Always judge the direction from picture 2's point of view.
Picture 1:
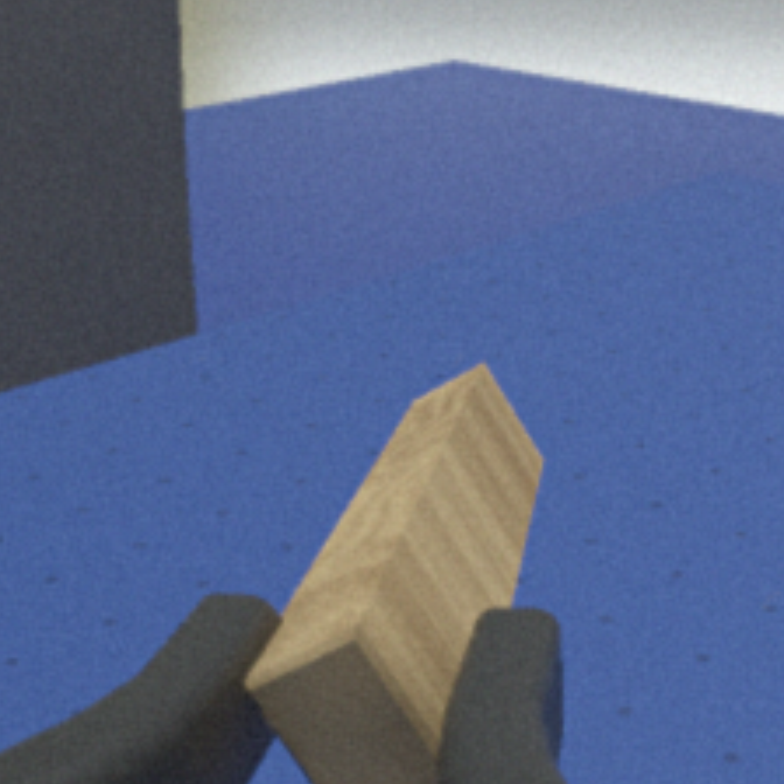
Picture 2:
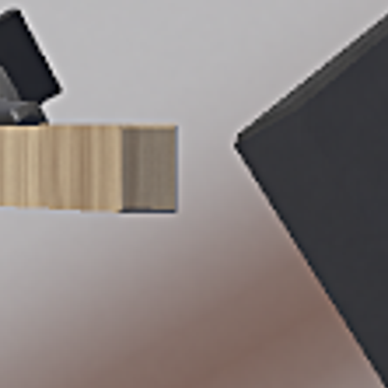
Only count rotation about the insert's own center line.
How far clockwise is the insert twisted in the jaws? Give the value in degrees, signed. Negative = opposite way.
+30
